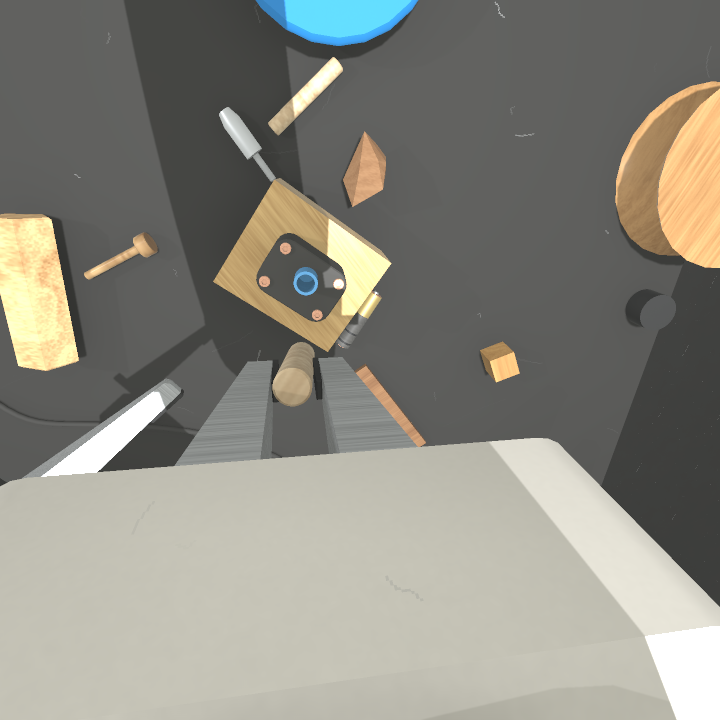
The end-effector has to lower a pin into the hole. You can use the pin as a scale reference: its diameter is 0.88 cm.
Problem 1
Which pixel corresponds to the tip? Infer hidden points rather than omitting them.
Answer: (301, 355)

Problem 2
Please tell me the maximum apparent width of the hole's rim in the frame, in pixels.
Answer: 18 px

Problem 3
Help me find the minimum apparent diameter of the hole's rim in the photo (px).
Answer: 18 px

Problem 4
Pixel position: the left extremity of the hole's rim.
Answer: (296, 283)

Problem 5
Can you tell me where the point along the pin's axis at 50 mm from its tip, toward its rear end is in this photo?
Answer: (292, 385)

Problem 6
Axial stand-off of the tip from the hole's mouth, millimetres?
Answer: Unclear when looking along the axis: about 67 to 92 mm. A look from the side would help.

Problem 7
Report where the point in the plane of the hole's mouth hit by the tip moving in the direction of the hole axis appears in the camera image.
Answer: (306, 290)

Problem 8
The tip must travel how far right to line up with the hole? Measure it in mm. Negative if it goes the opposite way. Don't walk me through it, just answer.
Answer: -0.1

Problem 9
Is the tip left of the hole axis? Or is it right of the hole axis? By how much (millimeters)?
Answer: Right, 0.1 mm

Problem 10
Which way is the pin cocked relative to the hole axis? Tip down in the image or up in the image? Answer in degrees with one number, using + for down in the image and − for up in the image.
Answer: 14

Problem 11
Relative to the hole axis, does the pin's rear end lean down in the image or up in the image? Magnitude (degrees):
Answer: Up, 14°

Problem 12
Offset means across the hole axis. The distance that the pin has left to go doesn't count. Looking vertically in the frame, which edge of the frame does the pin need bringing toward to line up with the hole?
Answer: The top edge

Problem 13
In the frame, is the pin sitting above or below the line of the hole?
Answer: Below
